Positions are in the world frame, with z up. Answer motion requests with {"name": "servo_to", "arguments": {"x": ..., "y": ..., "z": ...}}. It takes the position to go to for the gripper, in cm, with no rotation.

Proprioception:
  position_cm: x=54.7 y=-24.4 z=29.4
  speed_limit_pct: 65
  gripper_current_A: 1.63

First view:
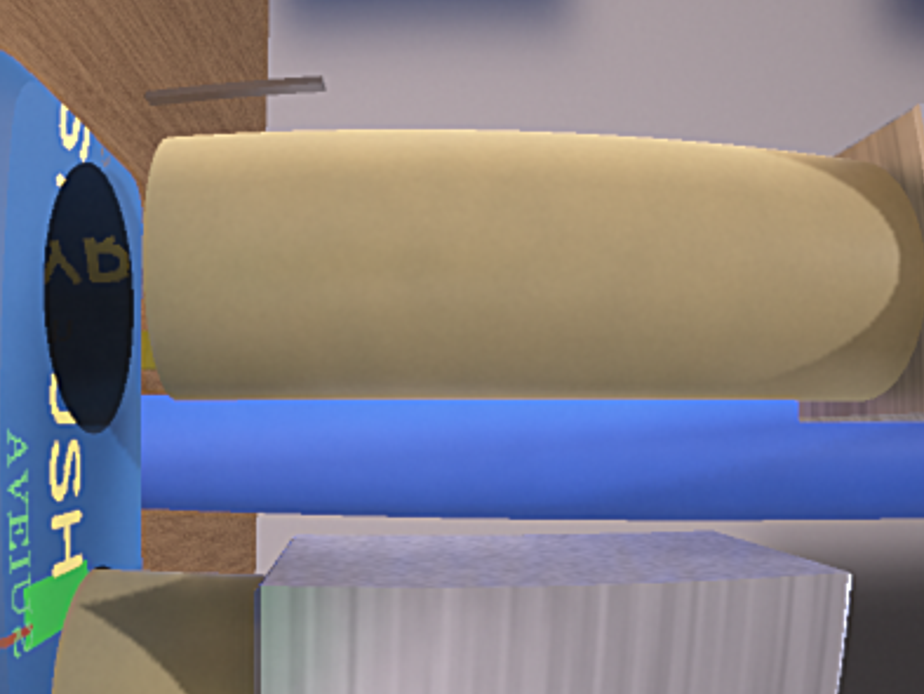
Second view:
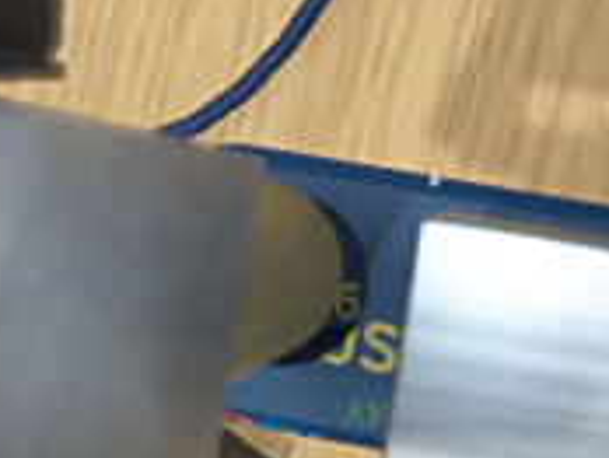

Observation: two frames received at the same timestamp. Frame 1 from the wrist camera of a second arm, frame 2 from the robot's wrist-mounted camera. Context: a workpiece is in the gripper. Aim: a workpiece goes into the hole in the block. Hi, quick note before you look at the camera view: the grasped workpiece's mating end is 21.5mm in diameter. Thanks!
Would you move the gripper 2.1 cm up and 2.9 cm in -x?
{"name": "servo_to", "arguments": {"x": 51.8, "y": -24.4, "z": 31.5}}
